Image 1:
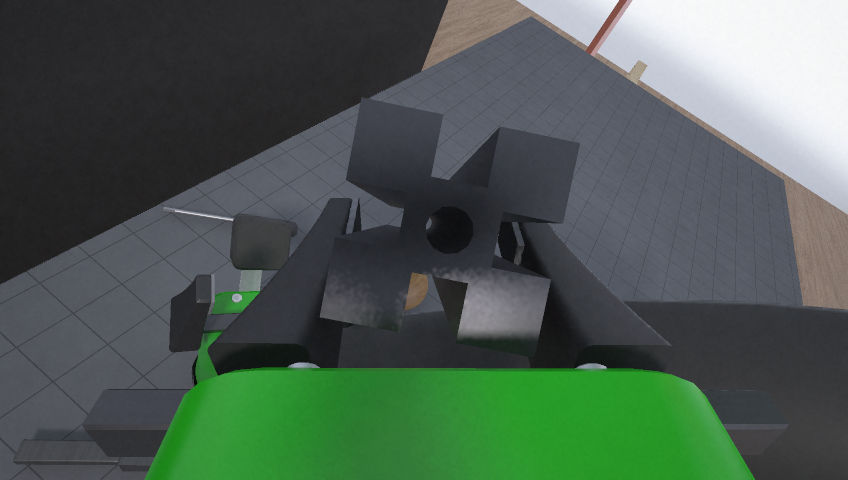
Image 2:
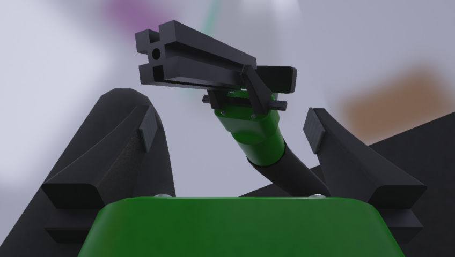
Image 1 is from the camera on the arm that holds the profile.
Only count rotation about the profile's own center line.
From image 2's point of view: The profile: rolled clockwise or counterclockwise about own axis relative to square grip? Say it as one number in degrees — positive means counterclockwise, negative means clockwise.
11
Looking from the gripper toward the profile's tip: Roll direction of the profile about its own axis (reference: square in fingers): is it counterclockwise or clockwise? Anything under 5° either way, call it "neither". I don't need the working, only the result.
Clockwise
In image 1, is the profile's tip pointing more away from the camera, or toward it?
Away
